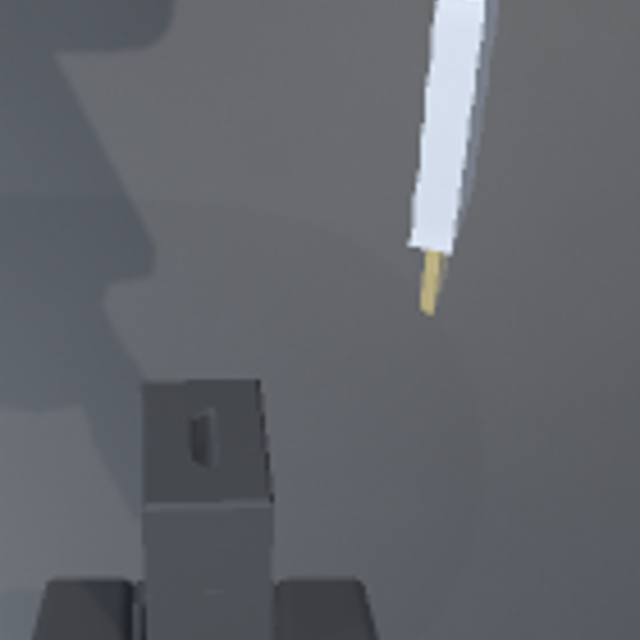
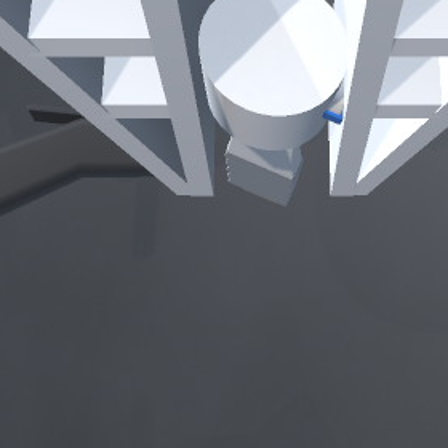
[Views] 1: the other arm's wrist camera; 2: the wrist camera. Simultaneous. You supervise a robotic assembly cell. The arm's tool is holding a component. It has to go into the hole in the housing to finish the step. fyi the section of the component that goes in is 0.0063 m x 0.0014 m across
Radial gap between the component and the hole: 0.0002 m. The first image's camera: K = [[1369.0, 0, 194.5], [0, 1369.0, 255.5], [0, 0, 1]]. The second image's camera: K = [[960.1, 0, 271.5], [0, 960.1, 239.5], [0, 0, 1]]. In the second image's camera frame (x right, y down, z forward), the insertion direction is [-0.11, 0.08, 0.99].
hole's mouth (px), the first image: (204, 437)
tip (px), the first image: (432, 293)
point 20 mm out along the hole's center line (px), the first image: (203, 243)
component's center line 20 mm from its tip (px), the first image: (454, 115)
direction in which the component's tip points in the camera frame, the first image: [0.02, 0.76, 0.66]
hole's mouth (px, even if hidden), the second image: (171, 61)
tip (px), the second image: (261, 192)
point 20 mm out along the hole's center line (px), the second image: (172, 26)
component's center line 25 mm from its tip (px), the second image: (263, 165)
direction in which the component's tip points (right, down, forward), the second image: [-0.02, 0.10, 0.99]
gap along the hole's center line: 3 mm
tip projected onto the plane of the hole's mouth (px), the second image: (259, 194)
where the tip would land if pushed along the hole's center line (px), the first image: (429, 315)
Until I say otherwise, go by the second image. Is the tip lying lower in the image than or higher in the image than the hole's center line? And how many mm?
22 mm lower
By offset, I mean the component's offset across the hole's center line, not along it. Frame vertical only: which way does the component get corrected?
Toward the top
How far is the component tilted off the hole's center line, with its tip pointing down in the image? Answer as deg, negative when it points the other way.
1
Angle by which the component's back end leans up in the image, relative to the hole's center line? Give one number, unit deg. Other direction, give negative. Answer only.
1
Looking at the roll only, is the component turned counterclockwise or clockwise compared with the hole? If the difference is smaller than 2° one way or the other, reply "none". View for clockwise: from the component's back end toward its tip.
clockwise
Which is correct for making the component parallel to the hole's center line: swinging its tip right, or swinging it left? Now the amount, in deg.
5° left
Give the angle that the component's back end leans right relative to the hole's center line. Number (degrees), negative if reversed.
-5
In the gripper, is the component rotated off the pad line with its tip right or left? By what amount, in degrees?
1° left
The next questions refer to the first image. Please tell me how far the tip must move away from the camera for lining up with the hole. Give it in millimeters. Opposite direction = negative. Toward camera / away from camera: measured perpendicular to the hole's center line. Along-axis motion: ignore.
-19
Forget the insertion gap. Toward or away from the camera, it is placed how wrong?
Too far away from the camera
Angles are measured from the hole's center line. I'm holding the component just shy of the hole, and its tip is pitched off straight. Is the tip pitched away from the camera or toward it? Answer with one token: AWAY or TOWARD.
AWAY
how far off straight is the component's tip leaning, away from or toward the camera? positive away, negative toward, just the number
+5°
